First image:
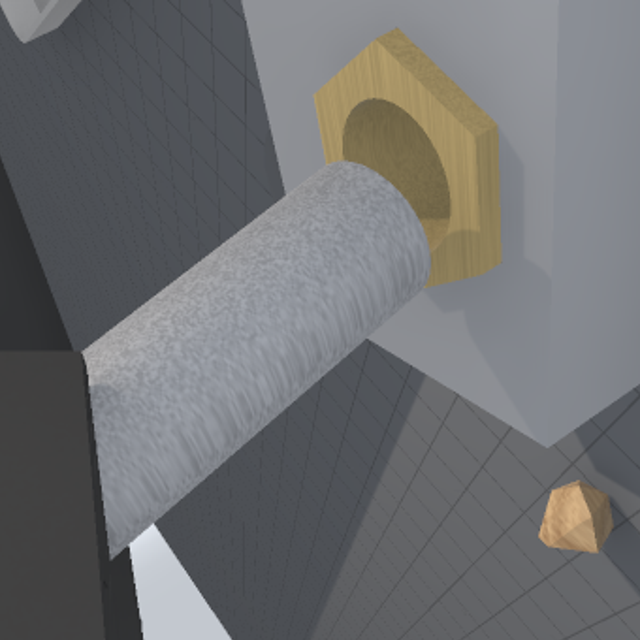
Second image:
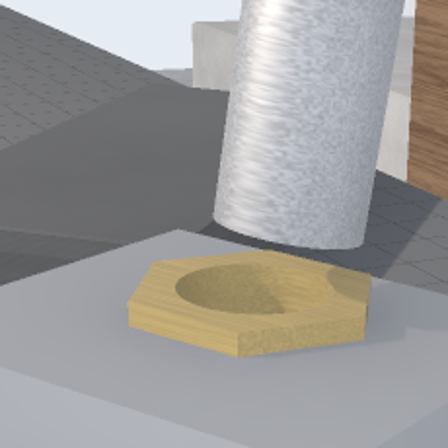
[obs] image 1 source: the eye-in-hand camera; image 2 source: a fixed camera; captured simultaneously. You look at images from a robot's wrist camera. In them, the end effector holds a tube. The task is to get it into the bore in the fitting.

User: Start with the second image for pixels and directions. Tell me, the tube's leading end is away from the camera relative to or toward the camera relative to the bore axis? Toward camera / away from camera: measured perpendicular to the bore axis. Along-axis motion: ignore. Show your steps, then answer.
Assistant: The second image: tip at (288, 228), bore at (255, 287)
The first image: tip at (367, 233), bore at (393, 180)
Let g be the gap along the axis, d the offset away from the second image's camera, and s the offset to the right in the second image
s ≈ 5.3 mm
In the second image it looks 9.5 mm out along the axis: 0.95 g + 0.32 d = 9.5
In the first image it looks 6.6 mm out along the axis: 0.84 g - 0.54 d - 0.05 s = 6.6
Solving: g = 9.4 mm, d = 1.9 mm
Answer: Away

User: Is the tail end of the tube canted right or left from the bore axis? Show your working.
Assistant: Tip at (288, 228)
30 mm back along its center line: (318, 36)
If it were straight, that would be at (291, 34)
The difference has a component of 27.4 px right
At about 6.64 px/mm, that's 27.4 / 6.64 = 4.1 mm
Its tail end leans asin(4.1 / 30) = 8° that way, so its tip points left
Answer: Right

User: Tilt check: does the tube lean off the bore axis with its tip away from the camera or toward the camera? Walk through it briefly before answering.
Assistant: If it were straight, the tube would be seen about 74° from end-on
It's seen about 79° from end-on
Its tail end leans 79 - 74 = 5° away from the camera, so its tip points toward the camera
Answer: Toward

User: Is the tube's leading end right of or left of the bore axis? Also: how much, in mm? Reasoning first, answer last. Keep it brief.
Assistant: Tip at (288, 228), bore at (255, 287)
Gap along the axis ≈ 9.4 mm
Pushed straight in, it lands at (288, 284)
Its miss has a component of 32.8 px right
Scale that way ≈ 6.21 px/mm
Offset = 32.8 / 6.21 = 5.3 mm
Answer: Right, 5.3 mm
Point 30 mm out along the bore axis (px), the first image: (236, 269)
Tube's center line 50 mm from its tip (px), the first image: (118, 437)
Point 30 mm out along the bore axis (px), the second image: (255, 98)
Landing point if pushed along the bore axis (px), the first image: (415, 206)

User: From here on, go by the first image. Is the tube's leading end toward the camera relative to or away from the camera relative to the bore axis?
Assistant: Toward

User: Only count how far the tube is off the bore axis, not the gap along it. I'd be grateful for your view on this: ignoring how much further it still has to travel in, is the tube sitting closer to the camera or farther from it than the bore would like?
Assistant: closer
